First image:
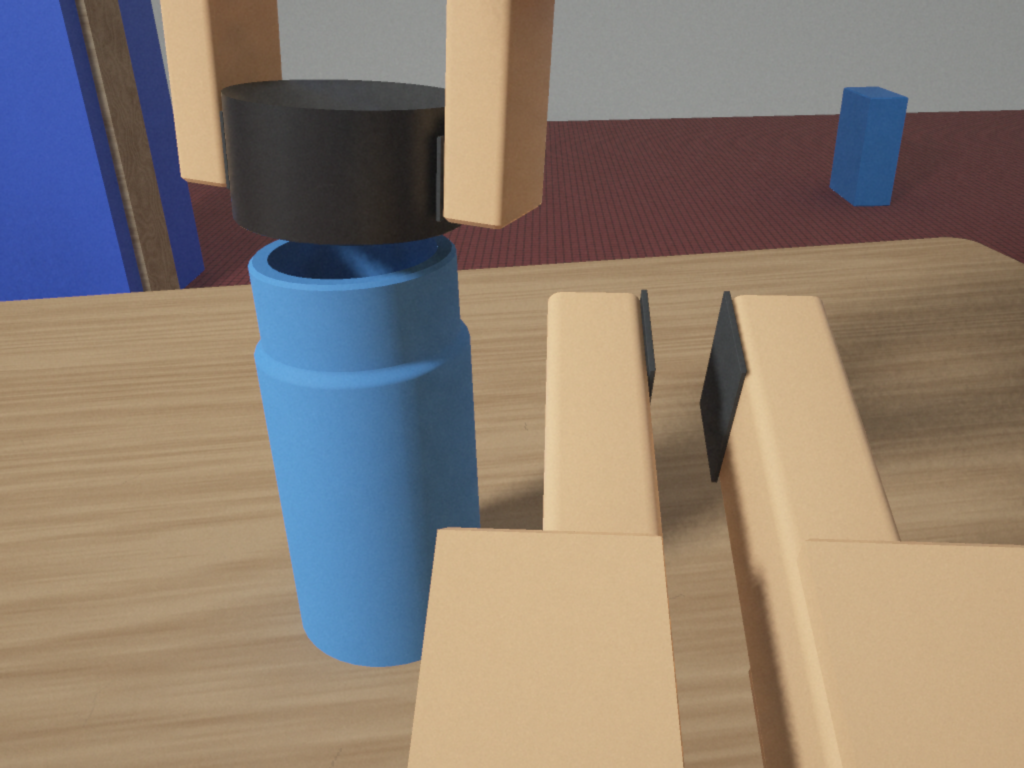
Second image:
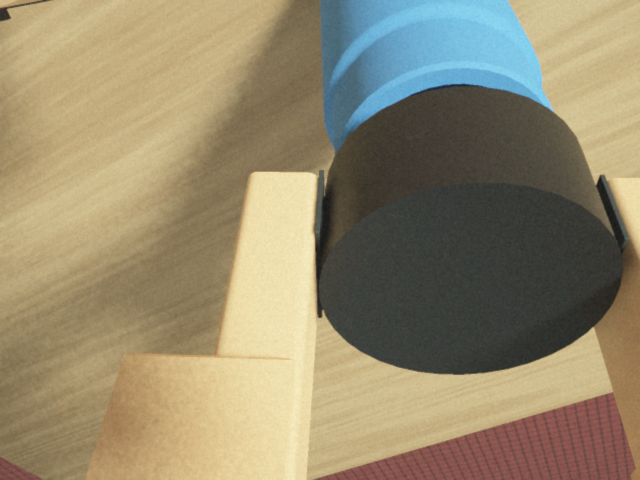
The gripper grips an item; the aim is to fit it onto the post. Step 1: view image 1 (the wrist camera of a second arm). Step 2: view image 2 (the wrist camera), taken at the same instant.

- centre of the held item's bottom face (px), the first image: x=352, y=213
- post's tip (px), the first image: x=353, y=251
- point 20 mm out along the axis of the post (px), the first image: x=342, y=159
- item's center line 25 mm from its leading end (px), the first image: x=348, y=93
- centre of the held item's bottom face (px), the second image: x=452, y=195
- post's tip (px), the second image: x=446, y=165
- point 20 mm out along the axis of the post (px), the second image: x=463, y=231
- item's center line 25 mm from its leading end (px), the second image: x=465, y=293
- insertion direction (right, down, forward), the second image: [-0.01, -0.68, 0.73]
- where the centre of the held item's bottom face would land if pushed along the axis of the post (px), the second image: x=445, y=170
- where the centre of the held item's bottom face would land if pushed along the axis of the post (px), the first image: x=356, y=249
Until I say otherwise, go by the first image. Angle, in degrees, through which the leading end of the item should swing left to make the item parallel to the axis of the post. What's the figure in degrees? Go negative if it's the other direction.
-4.5
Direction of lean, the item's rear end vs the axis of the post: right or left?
right
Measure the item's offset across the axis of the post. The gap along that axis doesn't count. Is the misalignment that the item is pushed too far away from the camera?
Yes
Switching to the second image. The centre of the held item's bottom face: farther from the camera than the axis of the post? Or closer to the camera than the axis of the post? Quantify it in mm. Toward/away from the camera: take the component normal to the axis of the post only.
farther, 1.3 mm
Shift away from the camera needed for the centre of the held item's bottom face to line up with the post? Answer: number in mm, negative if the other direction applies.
-1.3
